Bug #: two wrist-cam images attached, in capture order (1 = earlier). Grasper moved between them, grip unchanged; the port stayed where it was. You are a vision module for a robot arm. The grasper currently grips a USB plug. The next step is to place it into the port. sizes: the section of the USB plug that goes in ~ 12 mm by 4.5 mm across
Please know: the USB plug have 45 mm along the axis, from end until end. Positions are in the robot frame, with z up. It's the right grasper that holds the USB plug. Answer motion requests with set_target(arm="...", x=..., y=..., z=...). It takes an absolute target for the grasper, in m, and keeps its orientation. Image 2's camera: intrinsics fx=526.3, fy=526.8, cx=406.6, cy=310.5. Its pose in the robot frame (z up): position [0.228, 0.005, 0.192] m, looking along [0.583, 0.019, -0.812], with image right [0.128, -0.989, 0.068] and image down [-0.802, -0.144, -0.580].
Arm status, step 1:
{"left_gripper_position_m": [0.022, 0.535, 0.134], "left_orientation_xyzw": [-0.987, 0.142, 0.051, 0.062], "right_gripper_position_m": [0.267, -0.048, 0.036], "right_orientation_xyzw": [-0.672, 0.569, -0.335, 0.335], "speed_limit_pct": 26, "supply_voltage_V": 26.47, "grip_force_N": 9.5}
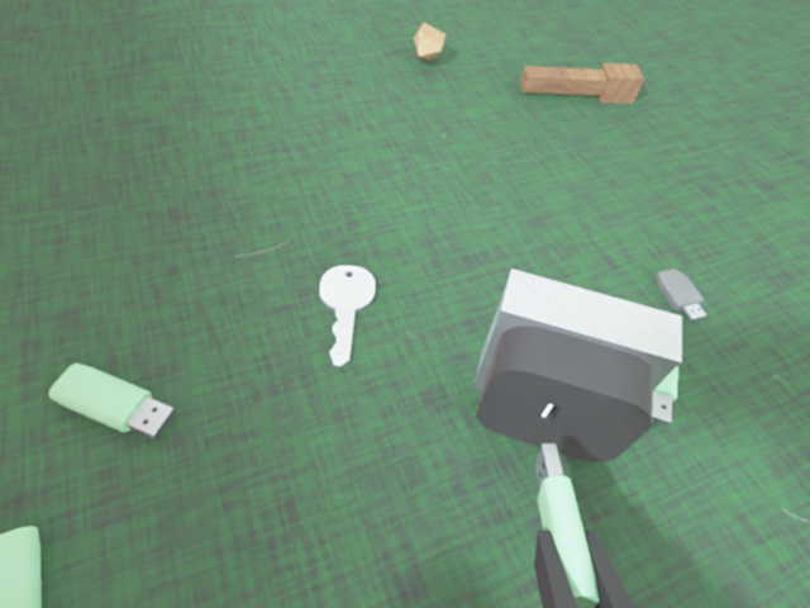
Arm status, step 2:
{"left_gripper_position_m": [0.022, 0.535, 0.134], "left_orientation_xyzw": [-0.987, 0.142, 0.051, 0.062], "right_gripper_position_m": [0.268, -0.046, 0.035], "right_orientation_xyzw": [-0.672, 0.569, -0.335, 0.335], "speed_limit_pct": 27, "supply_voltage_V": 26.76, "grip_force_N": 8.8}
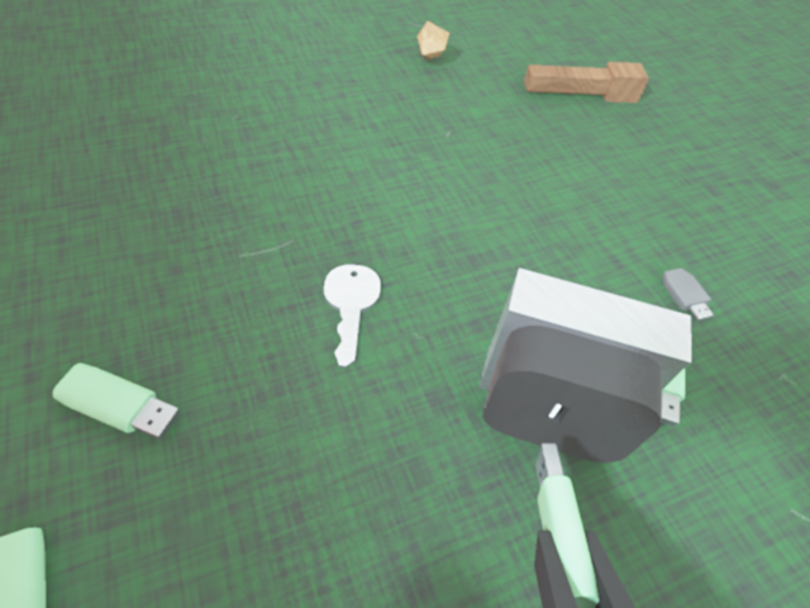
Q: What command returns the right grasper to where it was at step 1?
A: set_target(arm="right", x=0.267, y=-0.048, z=0.036)
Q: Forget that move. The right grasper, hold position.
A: set_target(arm="right", x=0.268, y=-0.046, z=0.035)
